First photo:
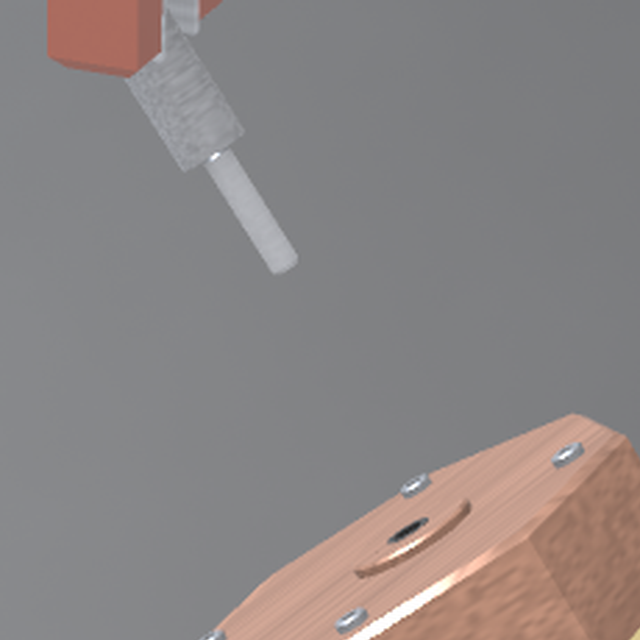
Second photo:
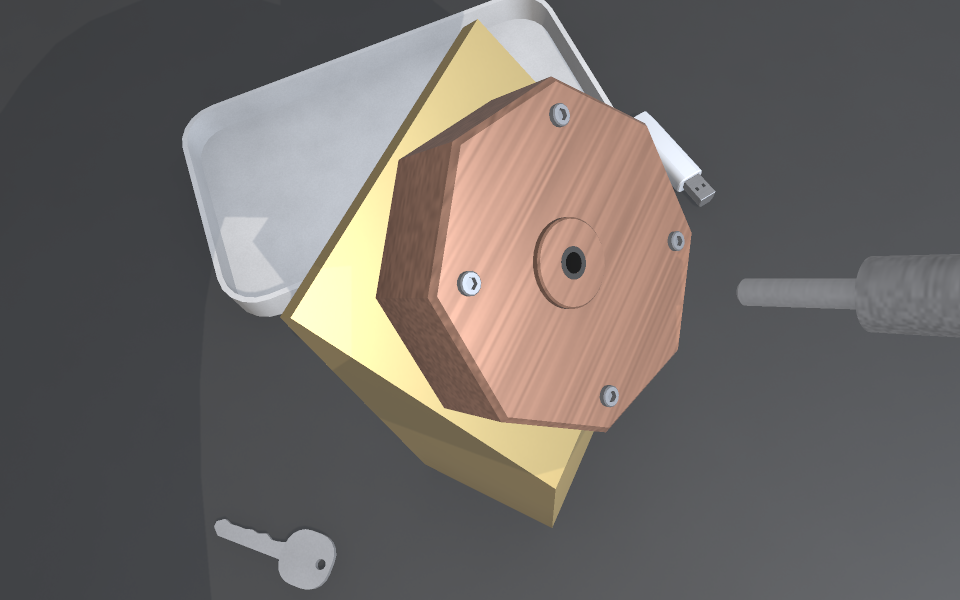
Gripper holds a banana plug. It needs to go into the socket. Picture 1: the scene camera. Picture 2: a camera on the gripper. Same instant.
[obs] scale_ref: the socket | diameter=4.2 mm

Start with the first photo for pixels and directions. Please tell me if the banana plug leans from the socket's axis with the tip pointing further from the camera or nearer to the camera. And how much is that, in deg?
Nearer, 2 degrees

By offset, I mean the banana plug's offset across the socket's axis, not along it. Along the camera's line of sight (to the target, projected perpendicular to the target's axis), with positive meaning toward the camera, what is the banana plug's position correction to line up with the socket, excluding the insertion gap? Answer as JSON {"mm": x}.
{"mm": 4.3}

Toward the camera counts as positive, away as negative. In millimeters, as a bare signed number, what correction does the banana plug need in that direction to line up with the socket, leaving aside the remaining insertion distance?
4.3
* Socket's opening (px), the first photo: (407, 530)
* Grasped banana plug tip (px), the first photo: (287, 269)
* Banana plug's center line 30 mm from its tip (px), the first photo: (164, 73)
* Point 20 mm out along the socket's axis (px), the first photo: (330, 403)
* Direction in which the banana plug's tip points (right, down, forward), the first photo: [0.54, 0.81, 0.22]
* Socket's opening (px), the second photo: (573, 262)
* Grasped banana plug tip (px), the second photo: (741, 292)
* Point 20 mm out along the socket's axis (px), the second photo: (655, 257)
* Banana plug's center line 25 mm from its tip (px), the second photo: (935, 295)
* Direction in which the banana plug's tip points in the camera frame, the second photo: [-0.61, -0.02, 0.79]
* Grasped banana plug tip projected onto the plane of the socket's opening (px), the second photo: (567, 293)
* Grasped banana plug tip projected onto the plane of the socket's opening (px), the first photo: (432, 508)

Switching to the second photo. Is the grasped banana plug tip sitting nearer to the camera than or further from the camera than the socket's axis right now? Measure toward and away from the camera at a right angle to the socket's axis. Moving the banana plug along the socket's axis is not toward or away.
Nearer

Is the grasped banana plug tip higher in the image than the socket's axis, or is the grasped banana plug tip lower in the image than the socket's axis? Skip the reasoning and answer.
Lower

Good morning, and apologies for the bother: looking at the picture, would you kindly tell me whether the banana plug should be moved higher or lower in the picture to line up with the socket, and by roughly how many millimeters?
Higher, by 5.9 mm

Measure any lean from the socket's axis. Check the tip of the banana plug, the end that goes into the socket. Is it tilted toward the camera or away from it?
Toward the camera
